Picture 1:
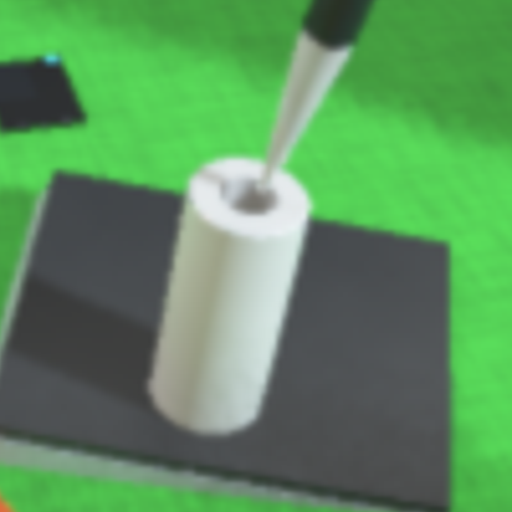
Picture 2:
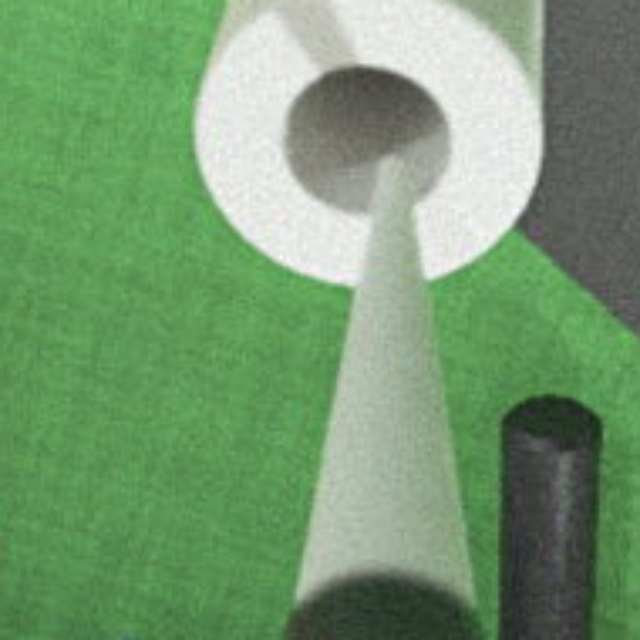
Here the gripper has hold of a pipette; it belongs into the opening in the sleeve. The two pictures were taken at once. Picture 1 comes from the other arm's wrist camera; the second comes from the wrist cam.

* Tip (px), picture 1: (261, 189)
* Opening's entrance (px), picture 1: (249, 195)
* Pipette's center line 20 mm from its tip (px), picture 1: (293, 115)
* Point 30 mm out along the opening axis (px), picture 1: (276, 70)
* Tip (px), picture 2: (394, 167)
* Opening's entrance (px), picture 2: (366, 142)
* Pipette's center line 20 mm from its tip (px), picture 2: (390, 367)
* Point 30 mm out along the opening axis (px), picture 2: (325, 395)
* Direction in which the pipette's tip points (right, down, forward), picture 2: [0.03, -0.64, 0.77]
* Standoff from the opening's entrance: 1.5 mm
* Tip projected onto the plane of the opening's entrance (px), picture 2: (395, 156)
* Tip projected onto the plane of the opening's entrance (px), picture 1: (260, 195)
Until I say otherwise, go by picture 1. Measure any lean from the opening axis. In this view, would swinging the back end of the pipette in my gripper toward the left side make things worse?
No
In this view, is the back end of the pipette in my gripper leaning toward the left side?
No
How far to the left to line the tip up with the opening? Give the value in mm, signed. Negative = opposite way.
+2.2
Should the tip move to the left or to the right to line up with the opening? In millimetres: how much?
2.2 mm left
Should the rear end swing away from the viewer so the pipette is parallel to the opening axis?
Yes
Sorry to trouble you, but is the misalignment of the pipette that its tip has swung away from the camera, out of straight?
Yes
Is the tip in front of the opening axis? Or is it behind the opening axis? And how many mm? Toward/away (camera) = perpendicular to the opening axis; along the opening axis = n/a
0.8 mm behind
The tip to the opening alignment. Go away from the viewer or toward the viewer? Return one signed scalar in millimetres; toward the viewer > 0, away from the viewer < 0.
+0.8
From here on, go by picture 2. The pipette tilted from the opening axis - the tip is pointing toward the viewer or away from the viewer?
Toward
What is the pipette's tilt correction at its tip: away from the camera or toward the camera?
The tip needs 8° away from the camera.
